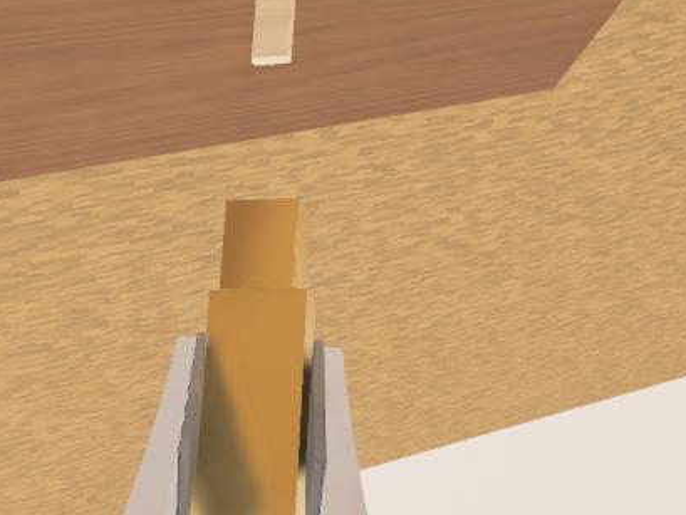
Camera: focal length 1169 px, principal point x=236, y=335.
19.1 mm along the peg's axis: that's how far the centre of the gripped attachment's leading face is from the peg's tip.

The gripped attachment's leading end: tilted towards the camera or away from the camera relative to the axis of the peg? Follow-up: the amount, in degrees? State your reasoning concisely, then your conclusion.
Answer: Leading end at x=268, y=206
30 mm back along its center line: x=253, y=437
If it were straight, that would be at x=251, y=435
The difference has a component of 1.4 px away from the camera
At about 1.89 px/mm, that's 1.4 / 1.89 = 0.7 mm
Its tail end leans asin(0.7 / 30) = 1° that way, so its leading end points towards the camera
Answer: towards, 1 deg
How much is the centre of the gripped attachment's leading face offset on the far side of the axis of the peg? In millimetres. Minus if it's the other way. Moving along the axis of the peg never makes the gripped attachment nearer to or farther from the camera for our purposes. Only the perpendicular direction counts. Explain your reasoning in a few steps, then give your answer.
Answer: Leading end at x=268, y=206, peg at x=271, y=60
Gap along the axis ≈ 19.1 mm
Pushed straight on, it lands at x=277, y=75
Its miss has a component of 14.4 px away from the camera
Scale that way ≈ 4.02 px/mm
Offset = 14.4 / 4.02 = 3.6 mm
Answer: 3.6
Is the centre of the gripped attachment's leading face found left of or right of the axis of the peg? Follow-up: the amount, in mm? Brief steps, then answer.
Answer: Leading end at x=268, y=206, peg at x=271, y=60
Gap along the axis ≈ 19.1 mm
Pushed straight on, it lands at x=277, y=75
Its miss has a component of 7.8 px right
Scale that way ≈ 7.61 px/mm
Offset = 7.8 / 7.61 = 1.0 mm
Answer: right, 1.0 mm
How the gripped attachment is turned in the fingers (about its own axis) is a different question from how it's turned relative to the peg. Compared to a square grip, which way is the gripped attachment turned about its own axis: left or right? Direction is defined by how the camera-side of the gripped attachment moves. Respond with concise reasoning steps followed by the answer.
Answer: Across its leading end, its midline runs from x=231, y=208 to x=305, y=205
Square in the fingers, that would run from x=230, y=204 to x=306, y=209
So it's rolled about 14° left
Answer: left
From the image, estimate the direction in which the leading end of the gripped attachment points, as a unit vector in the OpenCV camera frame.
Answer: [0.07, -0.96, 0.29]
